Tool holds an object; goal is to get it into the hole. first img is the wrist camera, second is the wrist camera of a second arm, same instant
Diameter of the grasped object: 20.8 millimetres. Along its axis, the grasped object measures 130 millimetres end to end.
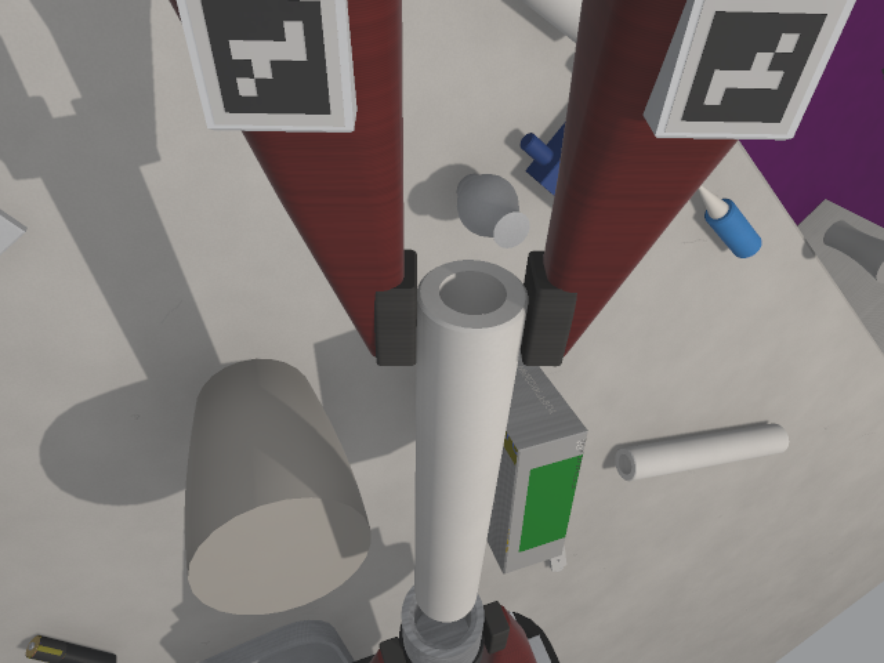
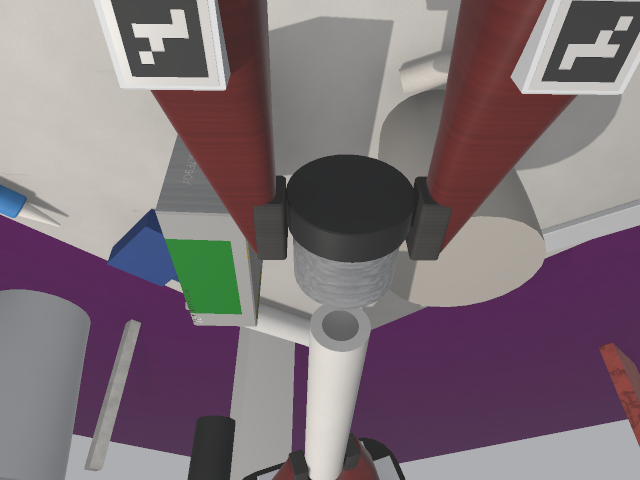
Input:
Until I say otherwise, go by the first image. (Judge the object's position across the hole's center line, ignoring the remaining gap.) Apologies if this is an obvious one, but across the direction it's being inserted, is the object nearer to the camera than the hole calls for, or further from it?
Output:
nearer
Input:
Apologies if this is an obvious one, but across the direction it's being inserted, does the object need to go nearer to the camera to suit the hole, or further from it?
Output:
further
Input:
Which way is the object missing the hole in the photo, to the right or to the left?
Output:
It's missing it to the right.
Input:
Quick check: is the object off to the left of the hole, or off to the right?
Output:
It's off to the right.
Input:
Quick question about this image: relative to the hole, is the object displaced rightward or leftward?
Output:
It's displaced rightward.
